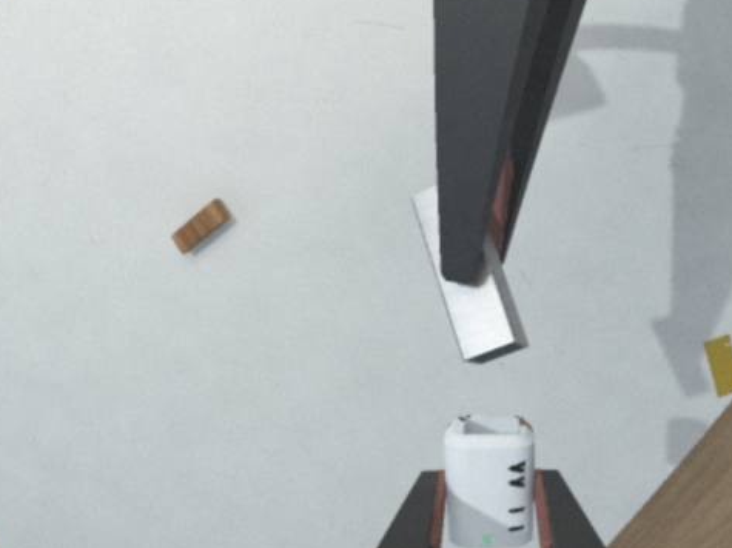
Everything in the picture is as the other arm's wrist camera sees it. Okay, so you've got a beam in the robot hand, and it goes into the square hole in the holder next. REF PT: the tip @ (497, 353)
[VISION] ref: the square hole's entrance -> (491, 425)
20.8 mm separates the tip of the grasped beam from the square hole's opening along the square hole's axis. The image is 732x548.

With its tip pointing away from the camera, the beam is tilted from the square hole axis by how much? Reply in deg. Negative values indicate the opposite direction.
-20

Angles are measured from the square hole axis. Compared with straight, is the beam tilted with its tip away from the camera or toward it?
It's tilted with its tip toward the camera.

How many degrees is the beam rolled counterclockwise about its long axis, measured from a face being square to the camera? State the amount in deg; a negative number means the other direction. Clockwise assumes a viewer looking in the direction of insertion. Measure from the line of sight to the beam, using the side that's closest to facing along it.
-14

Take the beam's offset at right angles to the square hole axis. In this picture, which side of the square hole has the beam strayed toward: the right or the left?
It has strayed toward the right.

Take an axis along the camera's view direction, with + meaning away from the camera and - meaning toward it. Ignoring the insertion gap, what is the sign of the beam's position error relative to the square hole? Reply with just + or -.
-

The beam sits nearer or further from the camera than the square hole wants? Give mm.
Nearer, 3.5 mm.

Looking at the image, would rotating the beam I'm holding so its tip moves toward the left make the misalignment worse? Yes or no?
No

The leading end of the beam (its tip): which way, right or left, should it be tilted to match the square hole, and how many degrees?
Left, 18°

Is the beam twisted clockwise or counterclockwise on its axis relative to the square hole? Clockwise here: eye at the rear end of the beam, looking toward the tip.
clockwise

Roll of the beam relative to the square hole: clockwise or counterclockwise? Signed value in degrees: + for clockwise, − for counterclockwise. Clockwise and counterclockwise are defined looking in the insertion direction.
15
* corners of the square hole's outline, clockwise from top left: (465, 418), (518, 417), (521, 433), (462, 434)
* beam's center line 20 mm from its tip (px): (474, 284)
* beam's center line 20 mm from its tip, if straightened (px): (497, 276)
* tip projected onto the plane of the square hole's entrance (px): (497, 429)
